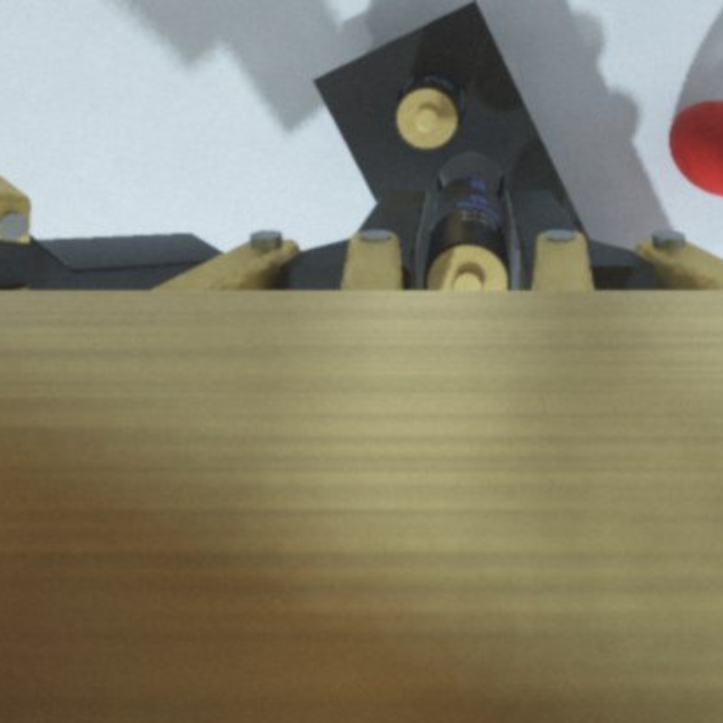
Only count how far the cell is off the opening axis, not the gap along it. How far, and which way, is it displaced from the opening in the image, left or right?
1 mm left
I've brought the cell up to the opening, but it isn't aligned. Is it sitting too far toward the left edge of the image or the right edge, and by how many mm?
The left edge, 1 mm
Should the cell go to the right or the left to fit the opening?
It should go to the right.
